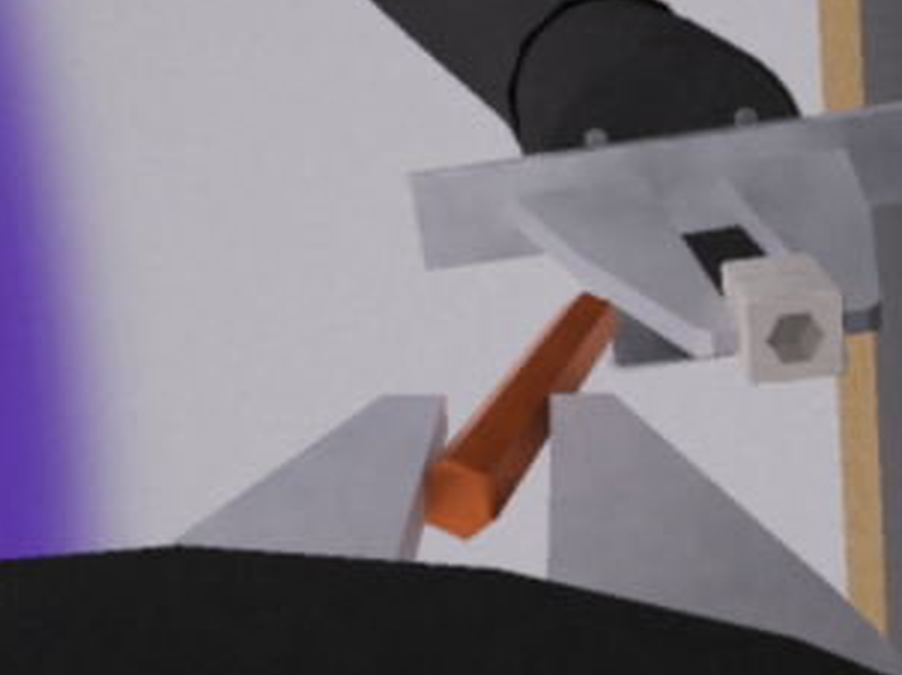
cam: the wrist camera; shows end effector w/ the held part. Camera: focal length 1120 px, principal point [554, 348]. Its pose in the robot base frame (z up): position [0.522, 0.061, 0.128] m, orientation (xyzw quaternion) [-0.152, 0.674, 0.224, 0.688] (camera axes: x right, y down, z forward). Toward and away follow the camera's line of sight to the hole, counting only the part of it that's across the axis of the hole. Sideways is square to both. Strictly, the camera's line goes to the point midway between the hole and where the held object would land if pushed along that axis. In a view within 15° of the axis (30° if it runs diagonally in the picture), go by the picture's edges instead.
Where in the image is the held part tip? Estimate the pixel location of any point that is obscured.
[589, 318]
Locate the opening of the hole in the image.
[795, 338]
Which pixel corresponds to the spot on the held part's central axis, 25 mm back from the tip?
[542, 383]
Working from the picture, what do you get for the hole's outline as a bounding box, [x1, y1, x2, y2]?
[767, 312, 824, 364]
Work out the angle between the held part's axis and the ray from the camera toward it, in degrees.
22
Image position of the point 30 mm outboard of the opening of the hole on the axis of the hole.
[845, 414]
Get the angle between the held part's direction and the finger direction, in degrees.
14
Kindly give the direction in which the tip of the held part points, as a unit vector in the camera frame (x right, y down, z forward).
[0.25, -0.32, 0.91]
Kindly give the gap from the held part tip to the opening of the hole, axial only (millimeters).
14
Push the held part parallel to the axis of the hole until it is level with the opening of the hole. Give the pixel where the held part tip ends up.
[587, 290]
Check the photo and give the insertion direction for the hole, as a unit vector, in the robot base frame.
[0.98, 0.21, 0.01]
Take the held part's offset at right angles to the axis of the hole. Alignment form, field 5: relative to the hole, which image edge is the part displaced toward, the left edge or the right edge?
Left edge
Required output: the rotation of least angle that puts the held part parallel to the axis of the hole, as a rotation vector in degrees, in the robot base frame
[3, -14, -1]
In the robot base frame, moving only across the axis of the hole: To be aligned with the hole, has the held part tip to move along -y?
No
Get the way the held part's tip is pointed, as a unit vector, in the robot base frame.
[0.95, 0.22, -0.23]
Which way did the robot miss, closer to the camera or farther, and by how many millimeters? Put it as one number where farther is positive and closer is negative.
-19 mm
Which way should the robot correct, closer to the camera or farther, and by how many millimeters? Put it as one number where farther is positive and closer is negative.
+19 mm
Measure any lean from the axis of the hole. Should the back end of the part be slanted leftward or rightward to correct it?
It should be slanted rightward.
